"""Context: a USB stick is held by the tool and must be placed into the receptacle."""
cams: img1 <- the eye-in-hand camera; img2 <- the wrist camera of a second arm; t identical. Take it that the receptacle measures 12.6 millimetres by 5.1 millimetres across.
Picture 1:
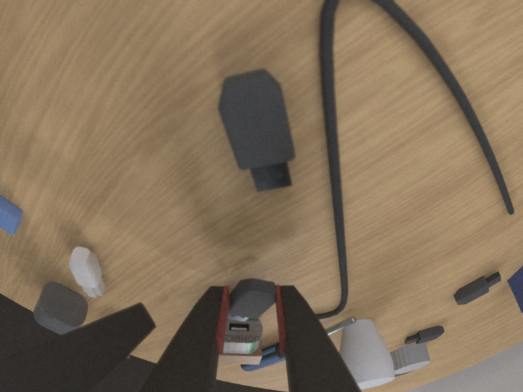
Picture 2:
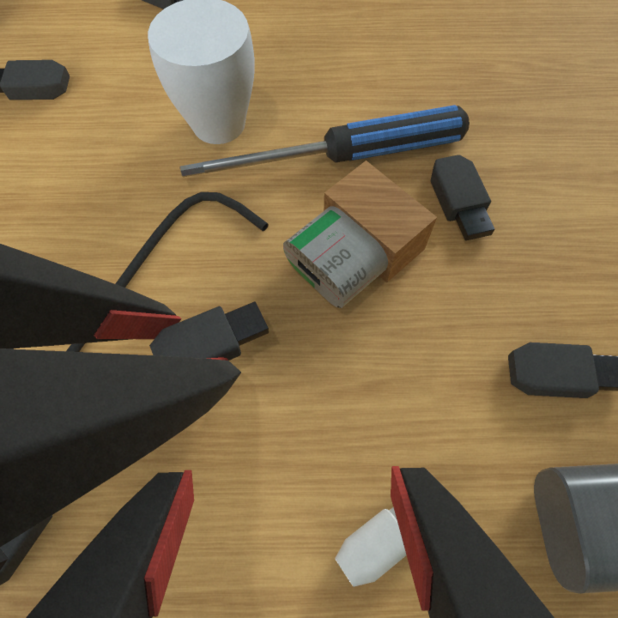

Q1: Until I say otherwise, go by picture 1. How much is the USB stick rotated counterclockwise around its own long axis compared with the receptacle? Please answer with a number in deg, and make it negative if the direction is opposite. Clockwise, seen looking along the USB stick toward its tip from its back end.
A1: 0.0
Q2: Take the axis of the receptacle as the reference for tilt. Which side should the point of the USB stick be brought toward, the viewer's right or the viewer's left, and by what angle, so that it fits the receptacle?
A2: The viewer's right, 17.1°
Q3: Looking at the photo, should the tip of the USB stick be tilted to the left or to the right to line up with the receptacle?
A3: To the right.
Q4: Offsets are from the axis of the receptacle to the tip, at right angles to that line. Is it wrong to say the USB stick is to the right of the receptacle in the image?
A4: Yes
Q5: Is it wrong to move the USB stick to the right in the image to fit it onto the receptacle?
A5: No
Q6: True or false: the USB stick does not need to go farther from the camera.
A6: False
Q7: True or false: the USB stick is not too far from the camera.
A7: True
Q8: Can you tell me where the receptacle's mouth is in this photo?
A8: (239, 327)
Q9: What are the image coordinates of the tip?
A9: (234, 316)
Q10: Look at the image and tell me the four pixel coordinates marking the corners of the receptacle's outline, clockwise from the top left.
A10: (229, 323), (249, 323), (249, 331), (229, 330)
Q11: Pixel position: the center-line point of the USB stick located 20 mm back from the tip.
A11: (247, 302)
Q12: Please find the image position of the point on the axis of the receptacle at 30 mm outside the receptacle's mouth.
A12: (241, 307)
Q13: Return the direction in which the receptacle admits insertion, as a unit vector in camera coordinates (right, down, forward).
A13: [-0.10, 0.73, 0.68]
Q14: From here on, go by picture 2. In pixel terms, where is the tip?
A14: (262, 317)
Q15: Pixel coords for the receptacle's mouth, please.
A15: (308, 272)
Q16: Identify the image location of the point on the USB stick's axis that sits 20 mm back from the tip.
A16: (210, 339)
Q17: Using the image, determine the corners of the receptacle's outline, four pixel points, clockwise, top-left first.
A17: (297, 259), (320, 280), (320, 286), (297, 265)
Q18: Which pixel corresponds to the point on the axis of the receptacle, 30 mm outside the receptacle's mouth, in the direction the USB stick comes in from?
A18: (249, 321)
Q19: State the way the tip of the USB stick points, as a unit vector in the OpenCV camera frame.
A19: [0.90, -0.38, 0.21]
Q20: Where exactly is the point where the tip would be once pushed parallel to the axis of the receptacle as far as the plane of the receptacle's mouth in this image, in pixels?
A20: (315, 273)
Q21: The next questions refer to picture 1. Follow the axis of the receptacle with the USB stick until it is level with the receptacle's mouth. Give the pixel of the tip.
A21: (233, 332)
